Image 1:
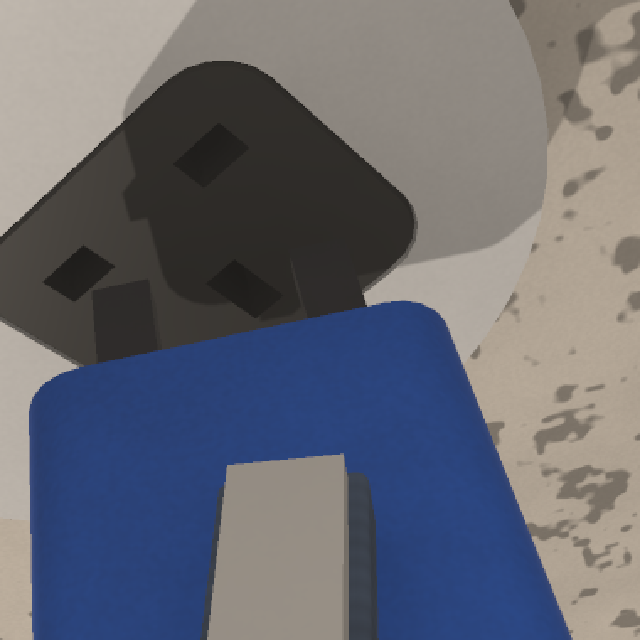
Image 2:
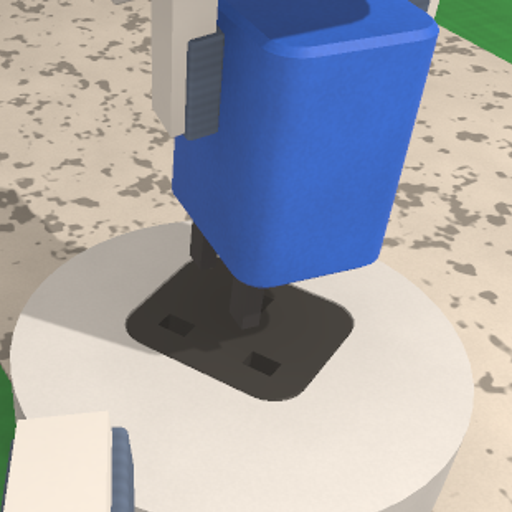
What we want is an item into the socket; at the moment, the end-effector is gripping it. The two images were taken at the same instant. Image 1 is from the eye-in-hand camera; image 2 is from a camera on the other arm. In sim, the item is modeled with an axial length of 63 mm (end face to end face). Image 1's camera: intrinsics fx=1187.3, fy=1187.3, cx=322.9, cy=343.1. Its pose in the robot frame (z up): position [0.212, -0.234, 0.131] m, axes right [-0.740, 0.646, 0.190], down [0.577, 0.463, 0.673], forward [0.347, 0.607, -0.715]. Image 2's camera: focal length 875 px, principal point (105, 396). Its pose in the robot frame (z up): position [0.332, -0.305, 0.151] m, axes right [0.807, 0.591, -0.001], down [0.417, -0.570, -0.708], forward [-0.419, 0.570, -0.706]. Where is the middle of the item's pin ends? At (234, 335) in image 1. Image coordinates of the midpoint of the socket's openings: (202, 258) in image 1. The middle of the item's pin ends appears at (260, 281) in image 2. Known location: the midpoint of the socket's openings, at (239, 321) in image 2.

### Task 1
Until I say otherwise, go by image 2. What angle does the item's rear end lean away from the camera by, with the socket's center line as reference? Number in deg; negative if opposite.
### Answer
0.0

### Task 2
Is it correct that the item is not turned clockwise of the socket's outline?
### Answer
No

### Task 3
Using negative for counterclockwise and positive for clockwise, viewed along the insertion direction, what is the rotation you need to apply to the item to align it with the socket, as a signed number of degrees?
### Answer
-34.8°

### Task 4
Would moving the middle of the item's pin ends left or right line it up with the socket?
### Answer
left

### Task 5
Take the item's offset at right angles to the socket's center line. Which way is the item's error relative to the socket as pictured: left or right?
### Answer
Right

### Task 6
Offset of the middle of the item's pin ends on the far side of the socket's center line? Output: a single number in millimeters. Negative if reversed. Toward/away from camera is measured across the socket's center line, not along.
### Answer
4.3

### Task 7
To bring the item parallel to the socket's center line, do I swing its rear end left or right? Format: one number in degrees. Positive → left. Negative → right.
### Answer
0.0
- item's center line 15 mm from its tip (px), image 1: (253, 428)
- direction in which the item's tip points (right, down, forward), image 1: [-0.19, -0.67, 0.71]
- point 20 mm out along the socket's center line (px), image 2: (249, 249)
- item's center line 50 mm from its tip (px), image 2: (294, 65)
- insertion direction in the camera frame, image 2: [0.00, 0.71, 0.71]
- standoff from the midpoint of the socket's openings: 8.8 mm
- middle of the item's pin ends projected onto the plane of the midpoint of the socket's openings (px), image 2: (256, 312)
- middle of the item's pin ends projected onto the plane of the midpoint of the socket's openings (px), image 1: (225, 287)
